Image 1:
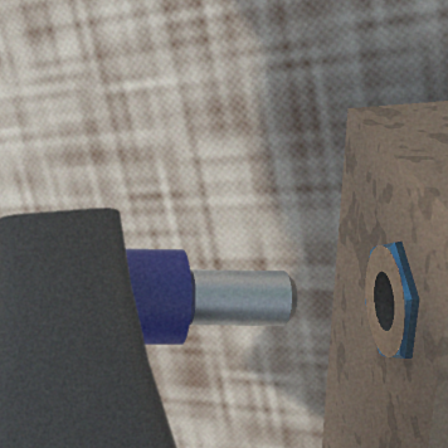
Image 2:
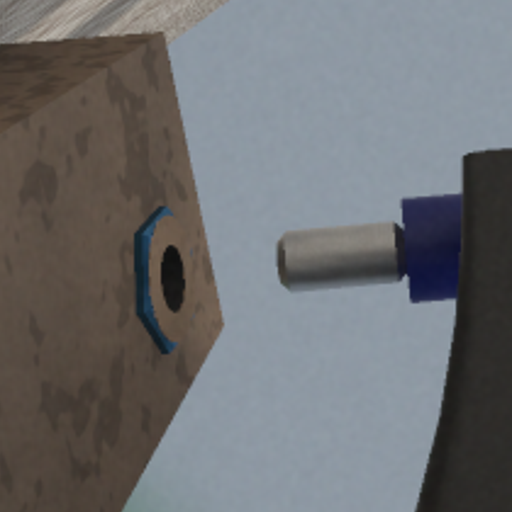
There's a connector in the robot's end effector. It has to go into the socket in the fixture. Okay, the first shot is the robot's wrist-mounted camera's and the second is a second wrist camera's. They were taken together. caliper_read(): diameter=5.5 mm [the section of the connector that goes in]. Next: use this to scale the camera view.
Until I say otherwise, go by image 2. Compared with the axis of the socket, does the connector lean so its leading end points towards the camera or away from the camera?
Towards
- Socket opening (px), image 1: (384, 301)
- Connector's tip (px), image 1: (291, 298)
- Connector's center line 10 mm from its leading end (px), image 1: (191, 297)
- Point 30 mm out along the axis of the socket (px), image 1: (82, 324)
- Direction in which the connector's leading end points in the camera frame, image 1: [1.00, 0.01, 0.07]
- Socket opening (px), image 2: (172, 278)
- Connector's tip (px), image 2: (279, 262)
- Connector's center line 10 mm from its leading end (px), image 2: (394, 252)
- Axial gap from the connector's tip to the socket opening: 9.2 mm
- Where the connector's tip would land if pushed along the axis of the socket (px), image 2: (175, 270)
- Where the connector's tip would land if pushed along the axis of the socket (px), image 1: (383, 291)
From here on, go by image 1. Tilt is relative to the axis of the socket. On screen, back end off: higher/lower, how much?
Higher, 5°
